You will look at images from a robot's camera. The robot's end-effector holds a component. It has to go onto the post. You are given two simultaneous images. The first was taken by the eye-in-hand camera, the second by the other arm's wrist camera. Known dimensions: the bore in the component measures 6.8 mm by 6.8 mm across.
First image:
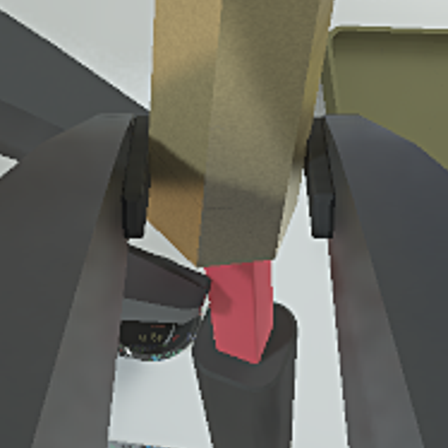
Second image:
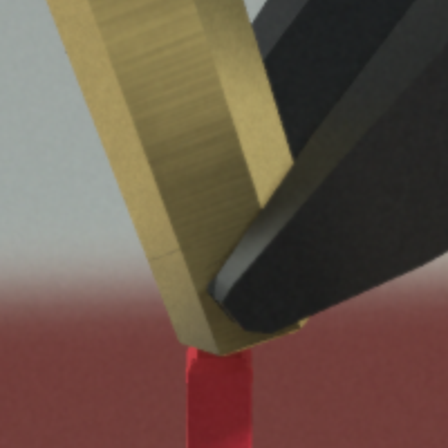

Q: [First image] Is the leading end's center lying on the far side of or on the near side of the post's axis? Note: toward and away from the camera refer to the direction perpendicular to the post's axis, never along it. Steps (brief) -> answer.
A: The first image: leading end at (222, 212), post at (233, 194)
The second image: leading end at (255, 319), post at (219, 350)
Let g be the gap along the axis, d the offset away from the first image's camera, and s the offset to the right in the first image
s ≈ -1.3 mm
In the first image it looks -1.7 mm out along the axis: 0.41 g + 0.91 d + 0.01 s = -1.7
In the second image it looks 2.9 mm out along the axis: 0.93 g - 0.17 d + 0.34 s = 2.9
Solving: g = 3.0 mm, d = -3.2 mm
Answer: near side
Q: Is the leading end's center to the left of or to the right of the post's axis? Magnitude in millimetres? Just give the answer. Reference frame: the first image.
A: 1.3 mm left
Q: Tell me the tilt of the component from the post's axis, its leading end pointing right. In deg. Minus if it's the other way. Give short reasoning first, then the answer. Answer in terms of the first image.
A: Leading end at (222, 212)
20 mm back along its center line: (239, 61)
If it were straight, that would be at (212, 119)
The difference has a component of 32.5 px right
At about 11.72 px/mm, that's 32.5 / 11.72 = 2.8 mm
Its back end leans asin(2.8 / 20) = 8° that way, so its leading end points left
Answer: -8
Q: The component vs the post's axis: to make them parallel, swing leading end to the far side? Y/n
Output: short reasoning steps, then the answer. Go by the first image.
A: Leading end at (222, 212)
20 mm back along its center line: (239, 61)
If it were straight, that would be at (212, 119)
The difference has a component of 61.3 px to the far side
At about 10.32 px/mm, that's 61.3 / 10.32 = 5.9 mm
Its back end leans asin(5.9 / 20) = 17° that way, so its leading end points to the near side
Answer: yes
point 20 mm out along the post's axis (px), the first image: (226, 101)
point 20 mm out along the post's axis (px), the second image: (219, 136)
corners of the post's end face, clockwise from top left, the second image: (193, 340), (245, 340), (247, 360), (191, 360)
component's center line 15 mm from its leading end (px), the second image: (203, 168)
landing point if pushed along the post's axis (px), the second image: (255, 349)
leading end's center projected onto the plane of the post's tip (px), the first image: (223, 224)
